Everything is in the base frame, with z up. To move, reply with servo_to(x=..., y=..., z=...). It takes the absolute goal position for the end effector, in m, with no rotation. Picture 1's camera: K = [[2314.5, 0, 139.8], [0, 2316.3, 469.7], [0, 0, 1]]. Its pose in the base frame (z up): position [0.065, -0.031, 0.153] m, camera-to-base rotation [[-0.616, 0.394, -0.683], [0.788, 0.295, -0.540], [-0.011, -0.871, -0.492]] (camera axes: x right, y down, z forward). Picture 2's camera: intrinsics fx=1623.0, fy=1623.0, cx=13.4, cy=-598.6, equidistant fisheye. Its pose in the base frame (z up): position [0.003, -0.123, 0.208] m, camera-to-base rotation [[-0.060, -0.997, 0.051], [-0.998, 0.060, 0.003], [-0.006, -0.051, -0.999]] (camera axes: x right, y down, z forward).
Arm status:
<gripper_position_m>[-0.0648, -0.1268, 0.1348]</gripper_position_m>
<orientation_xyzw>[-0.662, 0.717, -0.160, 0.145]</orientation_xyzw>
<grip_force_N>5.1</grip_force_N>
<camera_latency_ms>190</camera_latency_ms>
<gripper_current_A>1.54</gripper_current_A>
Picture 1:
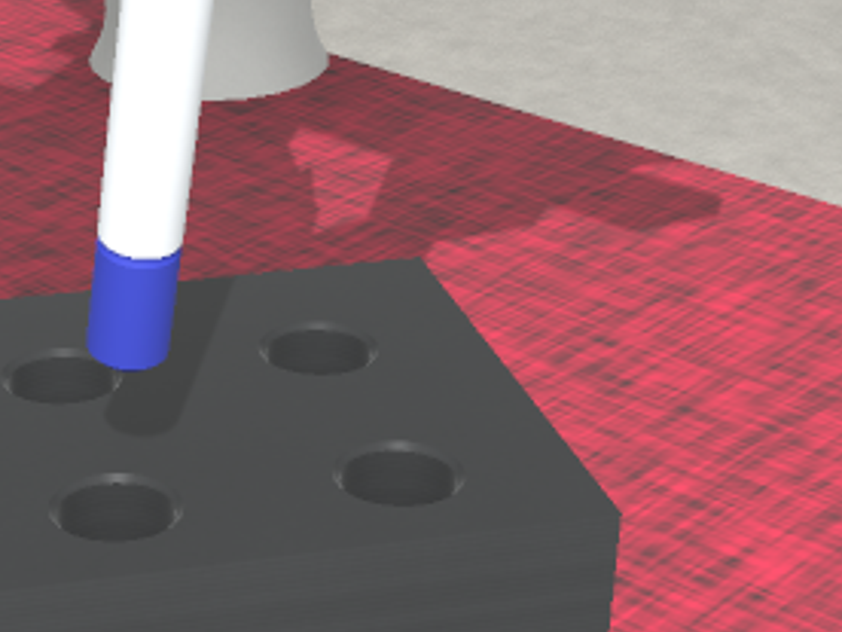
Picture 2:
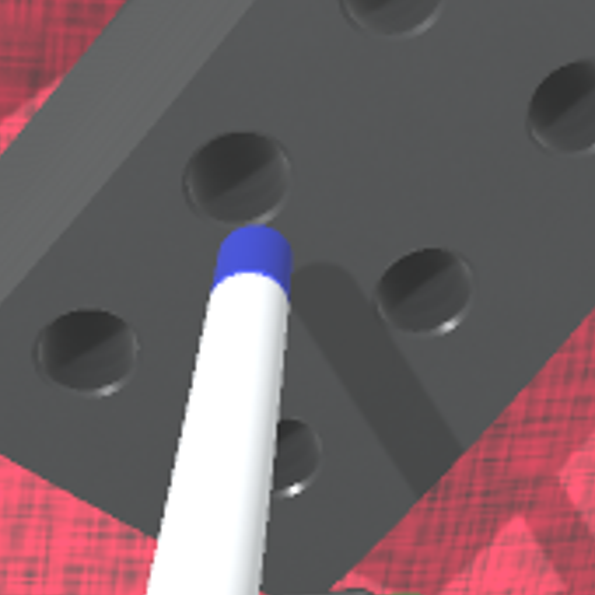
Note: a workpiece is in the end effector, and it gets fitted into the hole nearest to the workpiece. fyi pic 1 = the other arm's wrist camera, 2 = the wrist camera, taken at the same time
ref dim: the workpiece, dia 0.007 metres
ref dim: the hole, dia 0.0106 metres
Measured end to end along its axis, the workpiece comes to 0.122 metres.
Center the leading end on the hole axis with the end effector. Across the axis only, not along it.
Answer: servo_to(x=-0.0633, y=-0.1270, z=0.1348)
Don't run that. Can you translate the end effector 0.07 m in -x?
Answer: servo_to(x=-0.1348, y=-0.1268, z=0.1348)
